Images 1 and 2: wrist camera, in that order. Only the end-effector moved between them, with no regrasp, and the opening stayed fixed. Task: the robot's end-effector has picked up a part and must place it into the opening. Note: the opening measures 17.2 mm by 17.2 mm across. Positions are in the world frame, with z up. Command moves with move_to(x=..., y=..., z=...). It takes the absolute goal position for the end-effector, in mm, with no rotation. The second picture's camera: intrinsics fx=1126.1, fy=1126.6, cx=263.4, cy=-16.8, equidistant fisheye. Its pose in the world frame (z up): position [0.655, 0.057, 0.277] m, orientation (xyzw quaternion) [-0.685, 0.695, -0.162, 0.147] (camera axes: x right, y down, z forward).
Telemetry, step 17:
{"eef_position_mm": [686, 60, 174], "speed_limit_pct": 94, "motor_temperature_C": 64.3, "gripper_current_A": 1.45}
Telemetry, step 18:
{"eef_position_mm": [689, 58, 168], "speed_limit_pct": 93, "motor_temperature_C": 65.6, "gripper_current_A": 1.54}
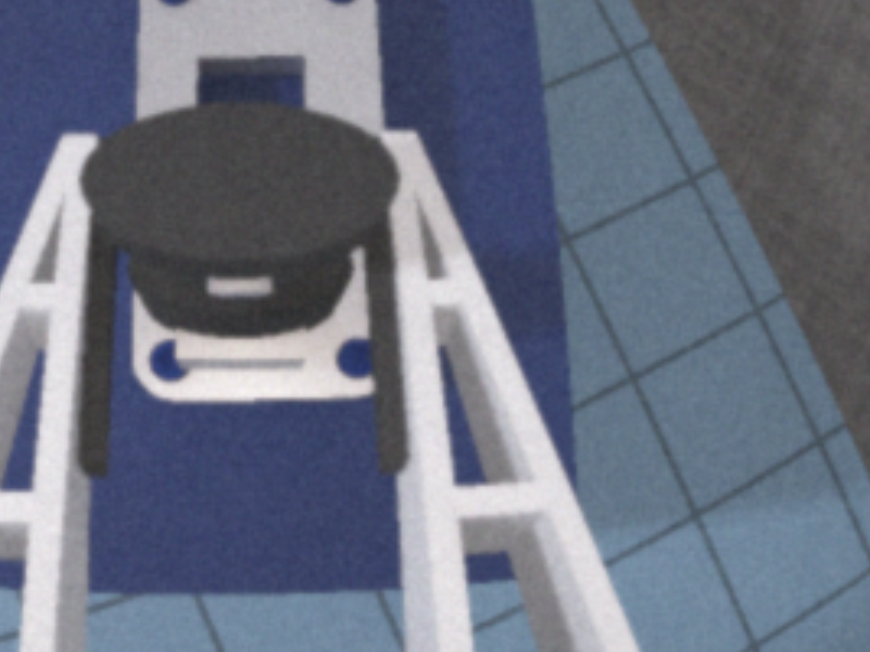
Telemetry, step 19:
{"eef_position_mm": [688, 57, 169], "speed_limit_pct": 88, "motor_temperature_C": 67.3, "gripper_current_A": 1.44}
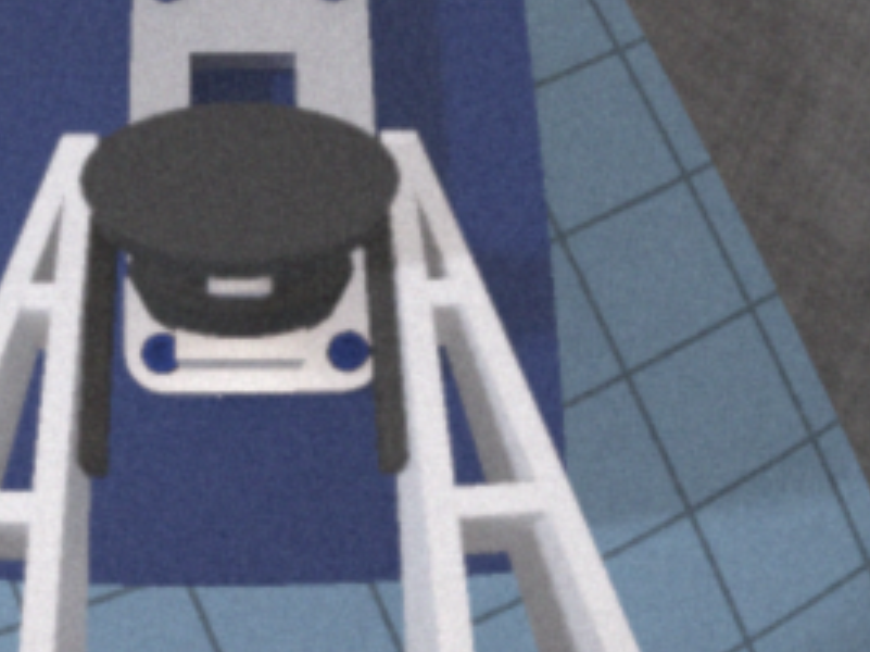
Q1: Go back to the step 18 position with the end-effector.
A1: move_to(x=689, y=58, z=168)
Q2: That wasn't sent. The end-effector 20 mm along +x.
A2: move_to(x=708, y=57, z=169)
